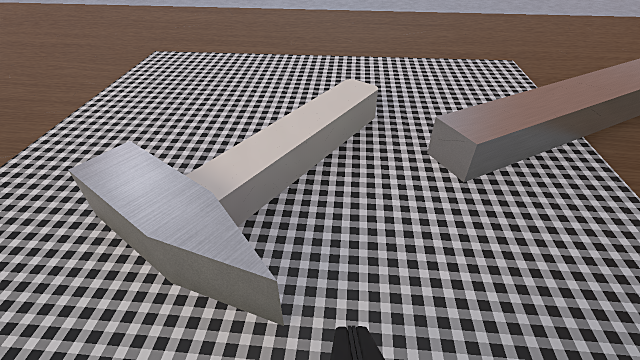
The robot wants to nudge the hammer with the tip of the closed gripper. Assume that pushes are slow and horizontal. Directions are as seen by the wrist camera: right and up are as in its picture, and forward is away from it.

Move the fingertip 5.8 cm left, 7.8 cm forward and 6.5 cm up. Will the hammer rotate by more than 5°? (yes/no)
yes
